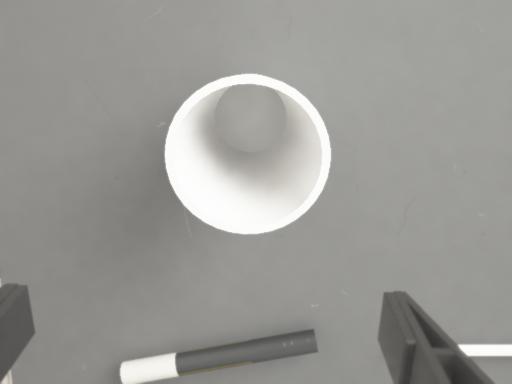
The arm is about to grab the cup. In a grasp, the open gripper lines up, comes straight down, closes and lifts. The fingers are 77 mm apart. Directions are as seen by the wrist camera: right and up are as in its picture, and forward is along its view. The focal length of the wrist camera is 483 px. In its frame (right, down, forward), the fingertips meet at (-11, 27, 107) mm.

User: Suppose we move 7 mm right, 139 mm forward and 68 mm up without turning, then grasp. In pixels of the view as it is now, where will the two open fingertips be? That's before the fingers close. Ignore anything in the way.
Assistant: (172, 108) and (323, 111)

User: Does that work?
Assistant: Yes

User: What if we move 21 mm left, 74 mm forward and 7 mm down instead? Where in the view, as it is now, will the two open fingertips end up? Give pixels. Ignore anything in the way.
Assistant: (68, 278) and (273, 282)

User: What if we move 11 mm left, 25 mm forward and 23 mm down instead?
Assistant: (34, 370) and (316, 375)

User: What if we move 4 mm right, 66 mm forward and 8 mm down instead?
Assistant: (128, 287) and (343, 291)

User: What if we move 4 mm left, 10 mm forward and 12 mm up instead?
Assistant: (36, 250) and (354, 256)

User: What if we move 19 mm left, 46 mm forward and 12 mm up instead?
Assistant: (39, 234) and (282, 239)
